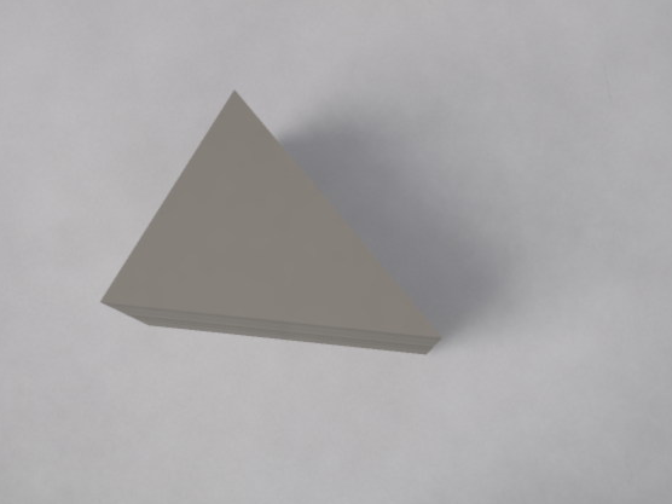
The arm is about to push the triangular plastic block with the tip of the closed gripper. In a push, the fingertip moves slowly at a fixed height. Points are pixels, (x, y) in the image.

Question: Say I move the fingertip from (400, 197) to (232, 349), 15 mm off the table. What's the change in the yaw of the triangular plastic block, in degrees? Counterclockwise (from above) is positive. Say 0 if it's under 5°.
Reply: -38
